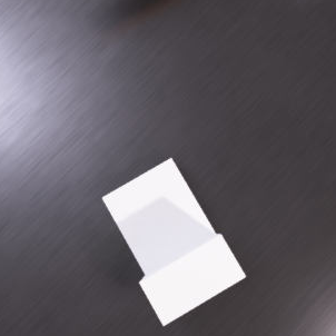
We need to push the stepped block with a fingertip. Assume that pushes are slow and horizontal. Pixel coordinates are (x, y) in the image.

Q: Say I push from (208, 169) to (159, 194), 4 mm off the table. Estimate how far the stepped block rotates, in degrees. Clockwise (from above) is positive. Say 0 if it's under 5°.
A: -25

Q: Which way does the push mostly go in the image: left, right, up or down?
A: left
